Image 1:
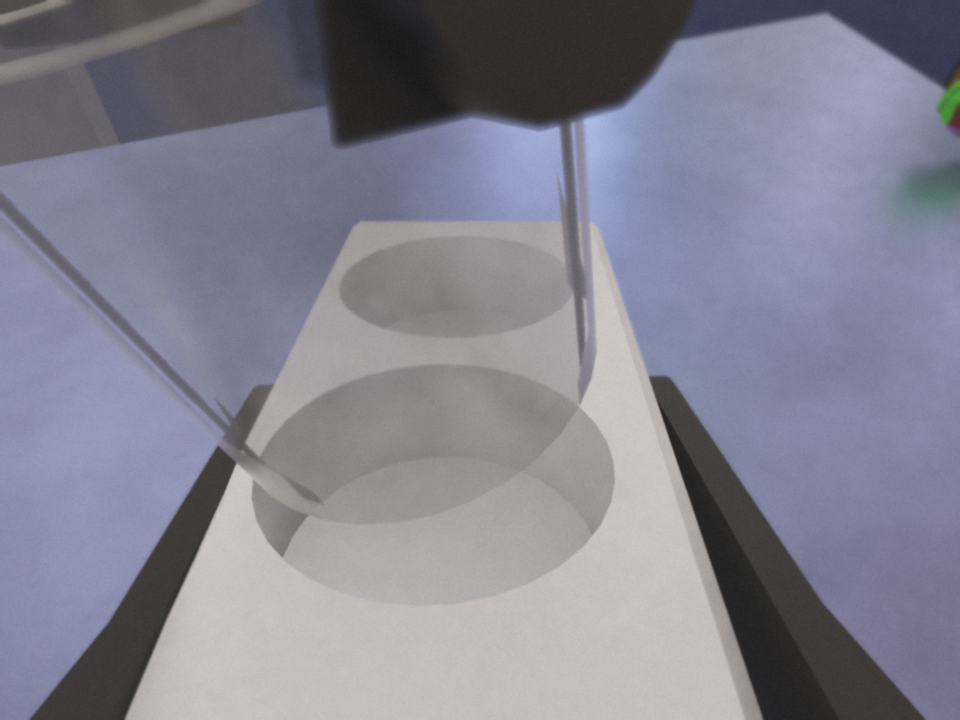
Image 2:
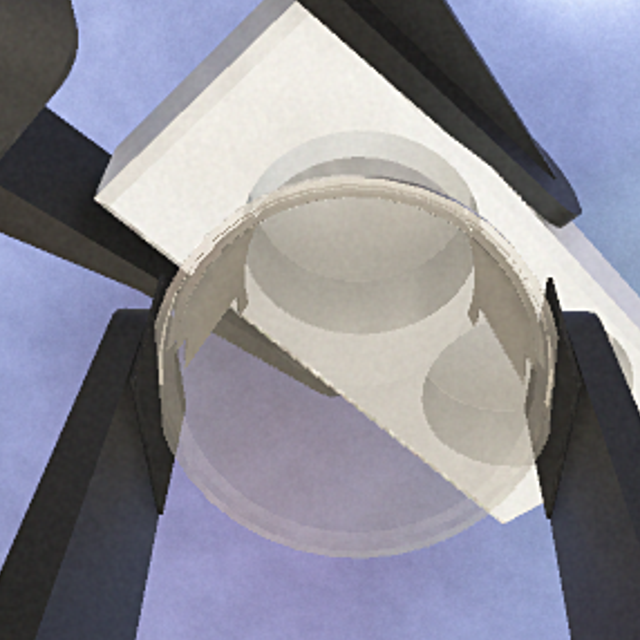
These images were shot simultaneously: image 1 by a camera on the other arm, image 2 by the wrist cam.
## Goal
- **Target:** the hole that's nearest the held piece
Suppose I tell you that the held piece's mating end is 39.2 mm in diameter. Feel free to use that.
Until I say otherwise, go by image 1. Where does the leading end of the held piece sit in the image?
(409, 358)
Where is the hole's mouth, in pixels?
(434, 458)
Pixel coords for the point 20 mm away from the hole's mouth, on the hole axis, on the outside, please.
(426, 310)
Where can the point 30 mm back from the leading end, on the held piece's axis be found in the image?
(289, 89)
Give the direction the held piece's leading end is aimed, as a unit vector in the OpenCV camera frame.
[0.24, 0.67, 0.70]
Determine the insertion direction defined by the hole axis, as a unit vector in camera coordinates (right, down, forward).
[0.02, 0.85, 0.53]
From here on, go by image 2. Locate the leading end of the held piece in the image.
(359, 278)
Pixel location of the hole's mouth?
(360, 241)
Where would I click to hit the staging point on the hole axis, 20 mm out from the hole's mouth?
(360, 309)
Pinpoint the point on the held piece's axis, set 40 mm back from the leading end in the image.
(354, 370)
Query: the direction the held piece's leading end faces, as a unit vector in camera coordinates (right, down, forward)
[0.03, -0.36, 0.93]
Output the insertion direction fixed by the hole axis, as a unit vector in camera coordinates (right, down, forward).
[0.01, -0.65, 0.76]
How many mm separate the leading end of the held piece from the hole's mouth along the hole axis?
15 mm
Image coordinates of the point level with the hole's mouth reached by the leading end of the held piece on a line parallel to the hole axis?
(359, 227)
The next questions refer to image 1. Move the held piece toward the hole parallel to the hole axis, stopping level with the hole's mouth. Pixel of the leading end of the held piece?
(418, 470)
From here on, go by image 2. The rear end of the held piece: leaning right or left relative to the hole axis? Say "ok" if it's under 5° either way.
ok
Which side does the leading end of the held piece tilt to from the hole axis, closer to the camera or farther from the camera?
Farther
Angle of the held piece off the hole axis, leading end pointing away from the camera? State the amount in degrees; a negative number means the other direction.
+19
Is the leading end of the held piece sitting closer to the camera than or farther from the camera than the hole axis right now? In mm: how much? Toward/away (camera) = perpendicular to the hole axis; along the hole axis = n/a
Closer, 3 mm
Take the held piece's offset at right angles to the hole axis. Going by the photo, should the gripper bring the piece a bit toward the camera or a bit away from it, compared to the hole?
A bit away from the camera, 3 mm.
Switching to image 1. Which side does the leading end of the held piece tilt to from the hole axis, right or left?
Right
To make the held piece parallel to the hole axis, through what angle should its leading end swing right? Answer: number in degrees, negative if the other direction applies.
-14
